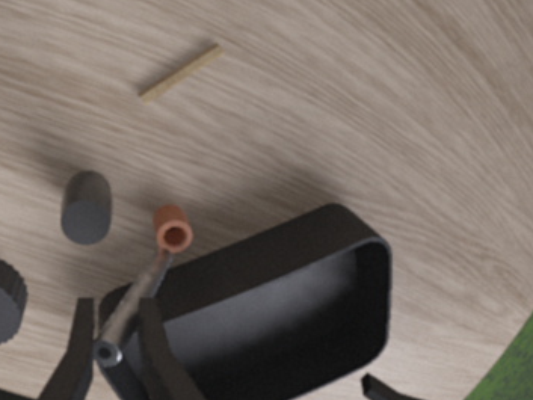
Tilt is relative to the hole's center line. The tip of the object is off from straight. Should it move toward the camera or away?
toward
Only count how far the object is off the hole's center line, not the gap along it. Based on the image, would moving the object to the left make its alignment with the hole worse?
Yes
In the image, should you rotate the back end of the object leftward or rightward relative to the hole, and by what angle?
Rightward, 14°
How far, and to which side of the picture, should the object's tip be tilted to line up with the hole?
14° to the left
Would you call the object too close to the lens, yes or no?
No
